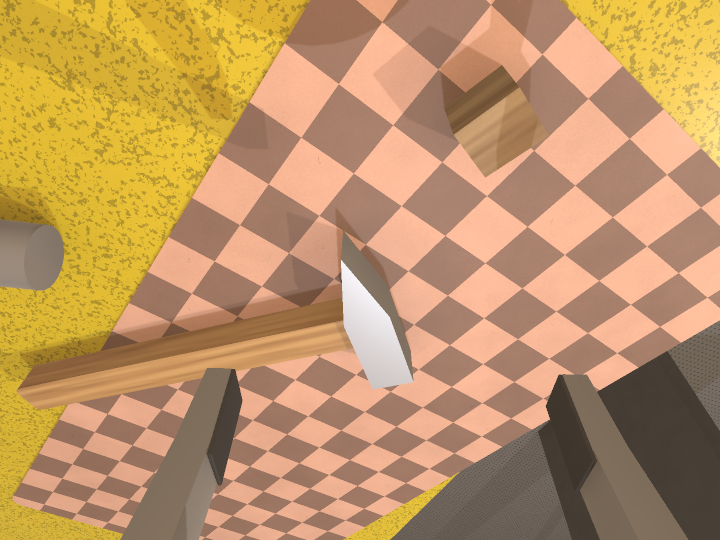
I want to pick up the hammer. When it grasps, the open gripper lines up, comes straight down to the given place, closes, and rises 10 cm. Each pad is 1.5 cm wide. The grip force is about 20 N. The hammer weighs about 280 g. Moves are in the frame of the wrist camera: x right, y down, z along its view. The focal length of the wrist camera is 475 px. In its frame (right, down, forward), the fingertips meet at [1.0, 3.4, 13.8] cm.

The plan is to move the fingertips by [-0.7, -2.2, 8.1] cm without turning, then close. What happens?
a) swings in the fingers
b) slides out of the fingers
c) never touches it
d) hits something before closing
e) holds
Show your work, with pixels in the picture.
Open fingertips: [268, 294] and [465, 297]
Their height above the table: 1.2 cm
Way in: clear.
The fingers overlap it by 0.9 cm from their tips.
Width at the pads: 2.1 cm
Once gripped, the pads press on it about 10° from head-on.
Weight: about 280 g
Center of mass: [347, 330], 2.5 cm horizontally from the middle of where it's gripped
The pads can hold that.
Answer: e
